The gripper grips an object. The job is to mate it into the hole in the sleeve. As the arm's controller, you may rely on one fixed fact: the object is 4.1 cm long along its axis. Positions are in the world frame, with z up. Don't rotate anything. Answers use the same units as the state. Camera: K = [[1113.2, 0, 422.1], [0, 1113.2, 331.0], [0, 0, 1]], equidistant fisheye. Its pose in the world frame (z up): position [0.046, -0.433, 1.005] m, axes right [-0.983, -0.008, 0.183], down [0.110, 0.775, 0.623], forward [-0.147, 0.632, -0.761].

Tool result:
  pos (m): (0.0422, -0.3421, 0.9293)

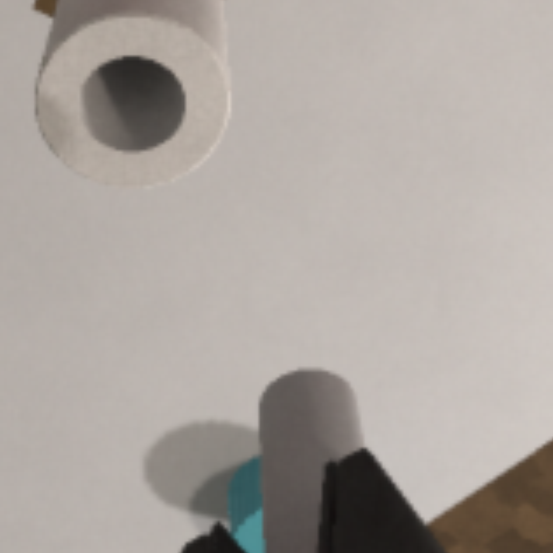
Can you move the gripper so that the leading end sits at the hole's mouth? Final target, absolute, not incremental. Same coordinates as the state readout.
(0.0594, -0.3740, 0.9086)
